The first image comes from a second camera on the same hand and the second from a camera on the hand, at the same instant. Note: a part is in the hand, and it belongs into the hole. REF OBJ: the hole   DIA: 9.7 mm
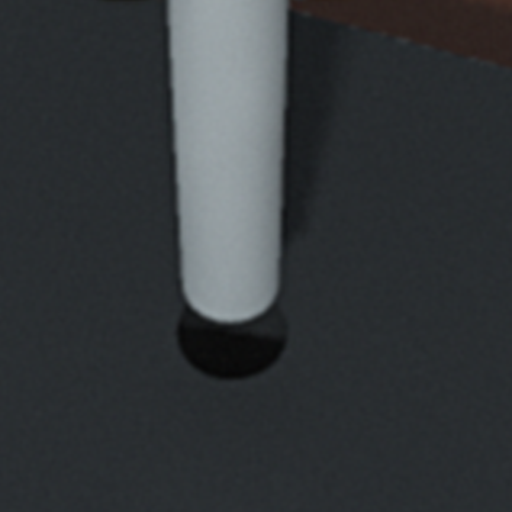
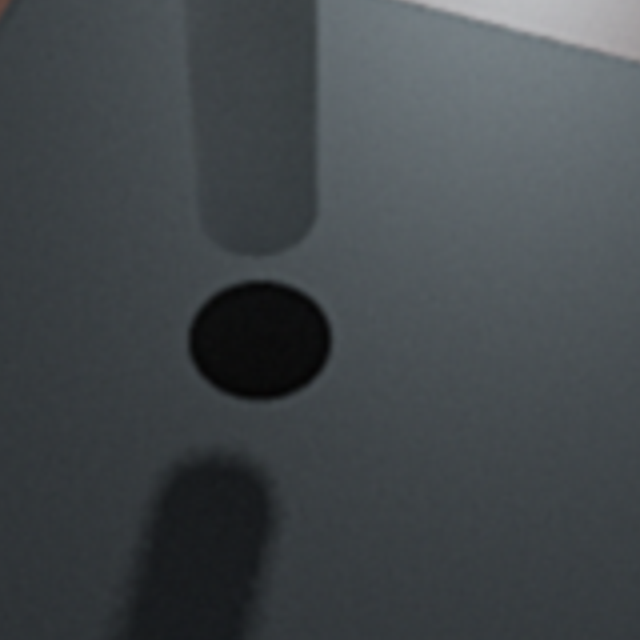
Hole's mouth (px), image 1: (232, 331)
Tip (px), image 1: (230, 280)
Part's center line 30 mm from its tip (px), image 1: (228, 28)
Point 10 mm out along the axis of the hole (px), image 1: (230, 266)
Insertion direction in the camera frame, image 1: [0.01, 0.60, 0.80]
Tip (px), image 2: (257, 208)
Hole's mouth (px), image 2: (260, 339)
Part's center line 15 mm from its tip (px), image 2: (251, 48)
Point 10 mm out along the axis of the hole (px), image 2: (258, 249)
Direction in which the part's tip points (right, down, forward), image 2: [0.02, 0.68, 0.73]
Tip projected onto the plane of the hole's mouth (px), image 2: (259, 311)
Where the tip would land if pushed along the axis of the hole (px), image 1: (232, 353)

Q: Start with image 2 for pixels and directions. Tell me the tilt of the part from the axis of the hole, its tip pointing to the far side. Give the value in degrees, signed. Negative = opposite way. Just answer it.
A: 0

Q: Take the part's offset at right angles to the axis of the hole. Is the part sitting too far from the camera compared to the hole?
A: Yes

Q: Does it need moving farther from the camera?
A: No.

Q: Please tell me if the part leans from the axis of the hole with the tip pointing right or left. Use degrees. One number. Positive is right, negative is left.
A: 1

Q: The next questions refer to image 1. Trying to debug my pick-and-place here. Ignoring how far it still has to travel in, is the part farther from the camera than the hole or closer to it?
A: Closer
